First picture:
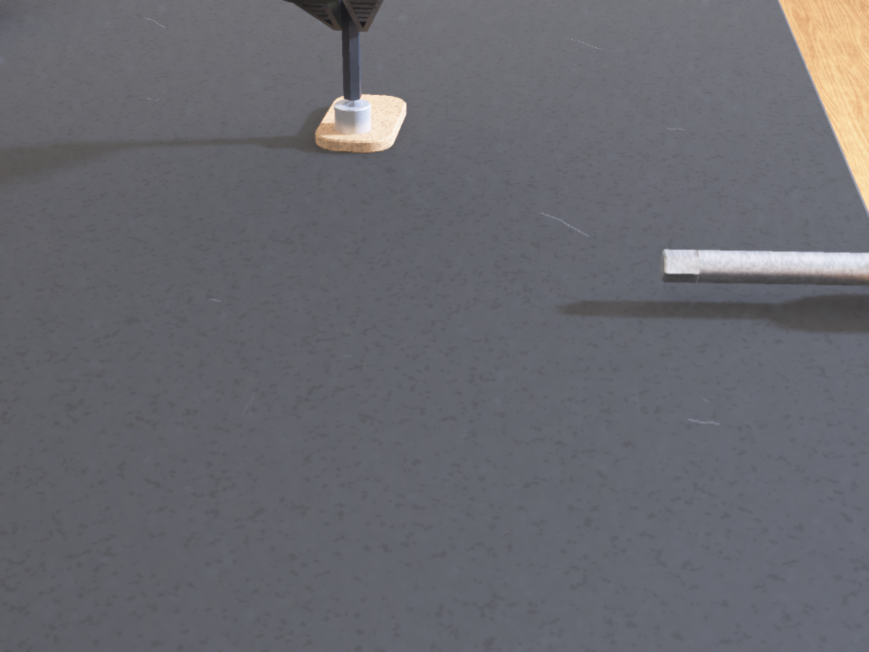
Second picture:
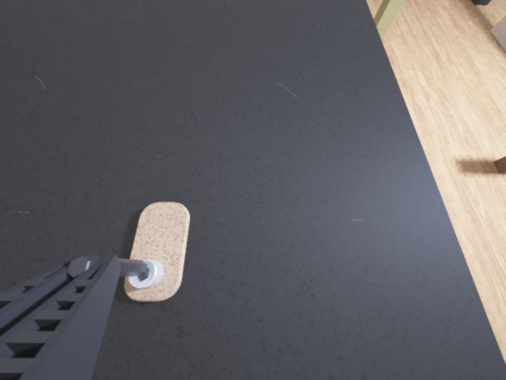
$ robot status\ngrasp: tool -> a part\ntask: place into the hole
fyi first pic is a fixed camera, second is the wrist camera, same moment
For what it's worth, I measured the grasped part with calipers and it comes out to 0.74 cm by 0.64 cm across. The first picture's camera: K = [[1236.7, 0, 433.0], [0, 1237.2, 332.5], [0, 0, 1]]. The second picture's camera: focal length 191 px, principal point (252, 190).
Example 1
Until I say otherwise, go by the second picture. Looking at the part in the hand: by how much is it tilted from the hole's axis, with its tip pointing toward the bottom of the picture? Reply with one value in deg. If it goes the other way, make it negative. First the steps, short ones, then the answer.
Tip at (140, 267)
30 mm back along its center line: (98, 267)
If it were straight, that would be at (98, 267)
The difference has a component of 0.0 px toward the top of the picture
At about 3.01 px/mm, that's 0.0 / 3.01 = 0.0 mm
Its tail end leans asin(0.0 / 30) = 0° that way
=> 0
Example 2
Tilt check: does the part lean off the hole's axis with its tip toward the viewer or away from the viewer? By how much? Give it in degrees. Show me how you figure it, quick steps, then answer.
Tip at (140, 267)
30 mm back along its center line: (98, 267)
If it were straight, that would be at (98, 267)
The difference has a component of 0.2 px away from the viewer
At about 2.73 px/mm, that's 0.2 / 2.73 = 0.1 mm
Its tail end leans asin(0.1 / 30) = 0° that way
=> 0 degrees
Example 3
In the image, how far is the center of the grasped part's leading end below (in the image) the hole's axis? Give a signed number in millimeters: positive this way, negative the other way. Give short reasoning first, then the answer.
Tip at (140, 267), hole at (141, 273)
Gap along the axis ≈ 1.4 mm
Pushed straight in, it lands at (142, 267)
Its miss has a component of 5.6 px toward the top of the picture
Scale that way ≈ 2.12 px/mm
Offset = 5.6 / 2.12 = 2.6 mm
=> -2.6
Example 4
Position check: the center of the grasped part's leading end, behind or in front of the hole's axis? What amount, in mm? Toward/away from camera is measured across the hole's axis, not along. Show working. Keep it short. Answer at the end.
The second picture: tip at (140, 267), hole at (141, 273)
The first picture: tip at (352, 98), hole at (352, 104)
Let g be the gap along the axis, d the offset away from the second picture's camera, and s the offset downward in the second picture
s ≈ -2.7 mm
In the second picture it looks 0.9 mm out along the axis: 0.45 g + 0.89 d + 0.02 s = 0.9
In the first picture it looks 2.1 mm out along the axis: 0.95 g + 0.06 d - 0.31 s = 2.1
Solving: g = 1.3 mm, d = 0.4 mm
=> behind, 0.4 mm
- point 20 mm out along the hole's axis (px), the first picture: (351, 53)
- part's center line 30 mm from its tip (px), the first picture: (350, 21)
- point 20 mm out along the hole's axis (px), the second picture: (117, 274)
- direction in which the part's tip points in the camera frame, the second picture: [-0.02, 0.38, 0.92]
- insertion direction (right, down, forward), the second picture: [-0.02, 0.38, 0.92]
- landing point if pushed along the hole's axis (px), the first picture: (352, 101)
